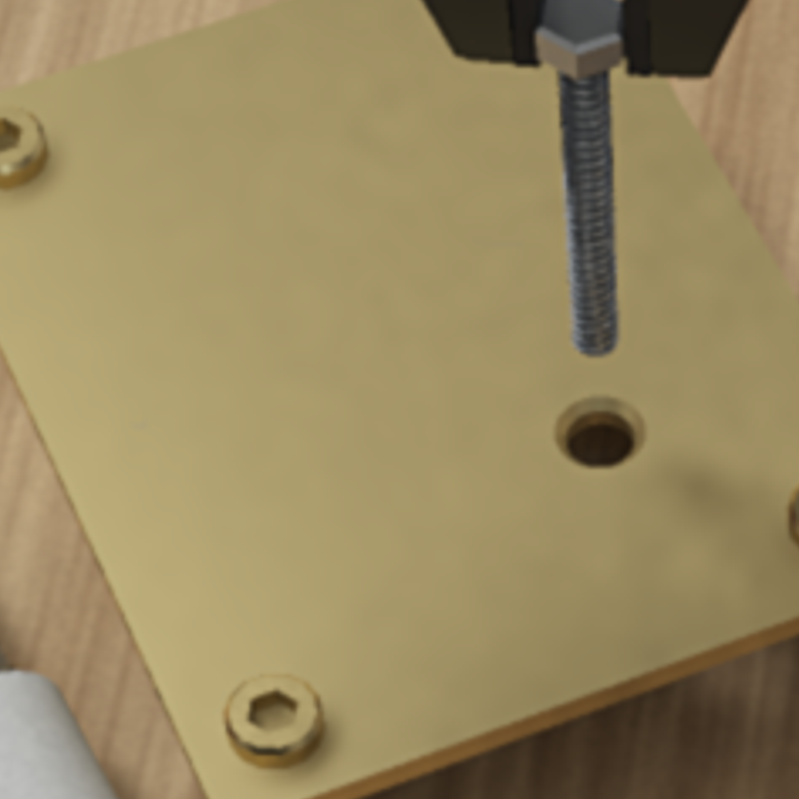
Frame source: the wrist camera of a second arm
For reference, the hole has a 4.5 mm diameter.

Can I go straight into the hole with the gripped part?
Yes. It's lined up and straight, so slide it straight in.
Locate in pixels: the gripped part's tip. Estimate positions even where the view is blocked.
[595, 340]
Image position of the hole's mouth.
[600, 432]
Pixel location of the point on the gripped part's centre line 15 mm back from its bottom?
[588, 170]
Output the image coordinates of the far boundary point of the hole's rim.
[599, 404]
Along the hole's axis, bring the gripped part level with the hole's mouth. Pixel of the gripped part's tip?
[599, 435]
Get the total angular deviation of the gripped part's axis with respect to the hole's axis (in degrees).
0
